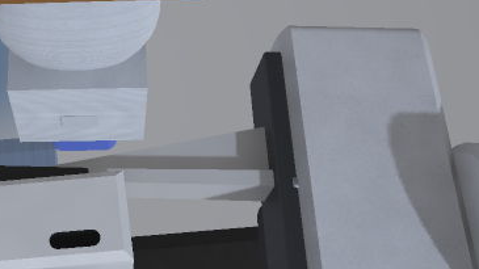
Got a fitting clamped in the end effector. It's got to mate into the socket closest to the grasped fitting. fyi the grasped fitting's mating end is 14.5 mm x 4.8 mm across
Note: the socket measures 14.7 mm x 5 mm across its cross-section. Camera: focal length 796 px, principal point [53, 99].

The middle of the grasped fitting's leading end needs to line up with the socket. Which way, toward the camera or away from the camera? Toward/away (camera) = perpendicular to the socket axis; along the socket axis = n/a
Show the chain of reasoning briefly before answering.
Tip at [84, 141], socket at [74, 239]
Gap along the axis ≈ 57.9 mm
Pushed straight in, it lands at [90, 224]
Its miss has a component of 12.5 px away from the camera
Scale that way ≈ 3.37 px/mm
Offset = 12.5 / 3.37 = 3.7 mm
Final answer: Toward
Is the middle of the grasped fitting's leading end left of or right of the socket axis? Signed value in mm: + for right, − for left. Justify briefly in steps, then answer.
Tip at [84, 141], socket at [74, 239]
Gap along the axis ≈ 57.9 mm
Pushed straight in, it lands at [90, 224]
Its miss has a component of 17.5 px right
Scale that way ≈ 3.5 px/mm
Offset = 17.5 / 3.5 = 5.0 mm
Final answer: 5.0
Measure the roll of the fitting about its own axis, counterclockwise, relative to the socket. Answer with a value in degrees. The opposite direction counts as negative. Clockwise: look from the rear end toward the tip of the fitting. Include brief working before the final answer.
Across its tip, its midline runs from [53, 141] to [114, 140]
Matched to the socket, that would run from [53, 144] to [114, 138]
So it's rolled about 5° clockwise
Final answer: -5
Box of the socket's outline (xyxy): [49, 229, 100, 249]
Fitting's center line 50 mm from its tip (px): [74, 17]
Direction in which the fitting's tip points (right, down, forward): [0.07, 0.46, 0.89]
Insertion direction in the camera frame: [0.07, 0.46, 0.89]
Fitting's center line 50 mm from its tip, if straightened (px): [74, 17]
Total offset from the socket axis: 6.2 mm
